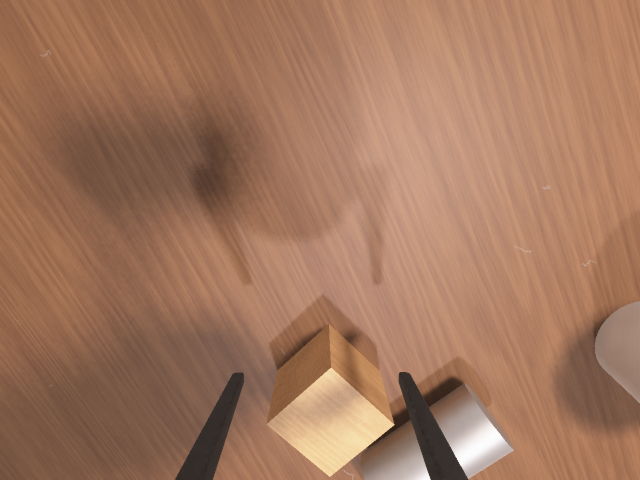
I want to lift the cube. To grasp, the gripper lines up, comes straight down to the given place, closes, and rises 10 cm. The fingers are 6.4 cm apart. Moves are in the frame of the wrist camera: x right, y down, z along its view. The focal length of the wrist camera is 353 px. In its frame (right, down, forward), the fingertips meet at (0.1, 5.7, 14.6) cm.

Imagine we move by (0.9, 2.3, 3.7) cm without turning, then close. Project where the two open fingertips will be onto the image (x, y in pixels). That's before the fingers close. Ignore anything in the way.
(277, 394) and (400, 394)

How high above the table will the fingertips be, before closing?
2.2 cm

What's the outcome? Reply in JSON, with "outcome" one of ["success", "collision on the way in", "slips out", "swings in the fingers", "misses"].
{"outcome": "collision on the way in"}
